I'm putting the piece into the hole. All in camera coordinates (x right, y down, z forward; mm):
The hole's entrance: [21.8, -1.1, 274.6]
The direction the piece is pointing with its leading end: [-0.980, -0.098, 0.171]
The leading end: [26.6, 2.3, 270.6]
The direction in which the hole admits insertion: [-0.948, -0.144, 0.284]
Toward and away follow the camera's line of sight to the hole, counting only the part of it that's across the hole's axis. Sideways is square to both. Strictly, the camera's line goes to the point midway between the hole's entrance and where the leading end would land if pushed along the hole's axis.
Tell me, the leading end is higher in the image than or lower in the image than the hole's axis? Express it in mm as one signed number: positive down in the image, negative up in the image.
3
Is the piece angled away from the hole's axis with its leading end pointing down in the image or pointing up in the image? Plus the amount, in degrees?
3° down
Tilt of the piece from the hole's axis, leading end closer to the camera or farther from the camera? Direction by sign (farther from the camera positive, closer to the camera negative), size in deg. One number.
-7
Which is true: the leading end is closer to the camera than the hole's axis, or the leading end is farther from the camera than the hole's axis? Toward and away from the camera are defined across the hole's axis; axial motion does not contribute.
closer
